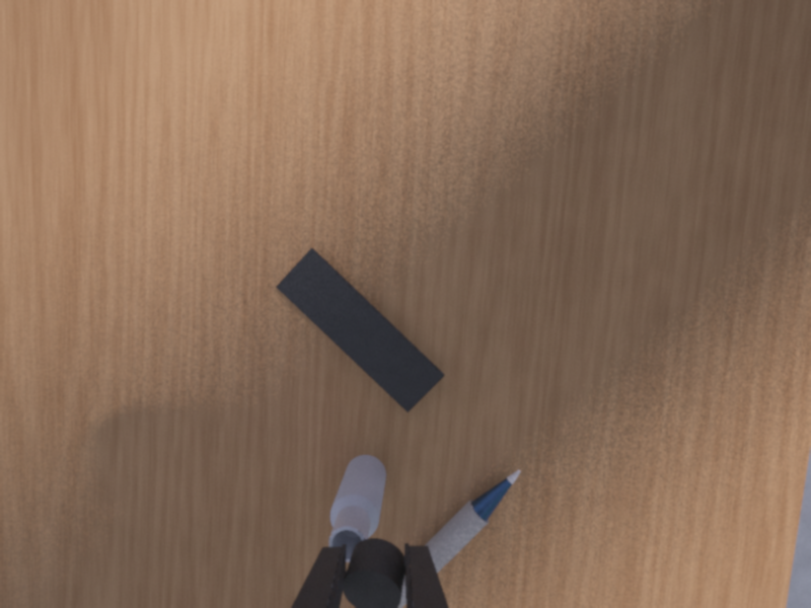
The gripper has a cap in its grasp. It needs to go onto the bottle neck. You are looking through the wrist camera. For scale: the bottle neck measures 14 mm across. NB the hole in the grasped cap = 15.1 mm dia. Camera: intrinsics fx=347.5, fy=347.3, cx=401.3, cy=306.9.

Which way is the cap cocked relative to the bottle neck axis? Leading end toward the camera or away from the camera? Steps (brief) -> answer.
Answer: If it were straight, the cap would be seen about 40° from end-on
It's seen about 54° from end-on
Its back end leans 54 - 40 = 14° away from the camera, so its leading end points toward the camera
Answer: toward
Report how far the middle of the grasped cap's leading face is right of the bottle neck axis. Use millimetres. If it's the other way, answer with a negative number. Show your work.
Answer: Leading end at (379, 558), bottle neck at (347, 544)
Gap along the axis ≈ 8.6 mm
Pushed straight on, it lands at (381, 540)
Its miss has a component of 32.8 px right
Scale that way ≈ 2.72 px/mm
Offset = 32.8 / 2.72 = 12.1 mm
Answer: 12.1
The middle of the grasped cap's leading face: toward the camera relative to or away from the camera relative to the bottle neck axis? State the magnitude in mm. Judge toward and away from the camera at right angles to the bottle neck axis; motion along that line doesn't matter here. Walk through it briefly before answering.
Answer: Leading end at (379, 558), bottle neck at (347, 544)
Gap along the axis ≈ 8.6 mm
Pushed straight on, it lands at (381, 540)
Its miss has a component of 11.9 px toward the camera
Scale that way ≈ 2.57 px/mm
Offset = 11.9 / 2.57 = 4.6 mm
Answer: toward, 4.6 mm
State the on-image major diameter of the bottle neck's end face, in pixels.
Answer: 38 px
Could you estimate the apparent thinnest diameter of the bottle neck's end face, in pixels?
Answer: 35 px
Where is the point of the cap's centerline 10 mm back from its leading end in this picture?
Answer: (372, 589)
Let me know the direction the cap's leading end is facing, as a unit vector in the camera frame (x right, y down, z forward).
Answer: [0.15, -0.28, 0.95]
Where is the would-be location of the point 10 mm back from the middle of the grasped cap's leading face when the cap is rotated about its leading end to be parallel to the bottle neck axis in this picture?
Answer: (375, 584)
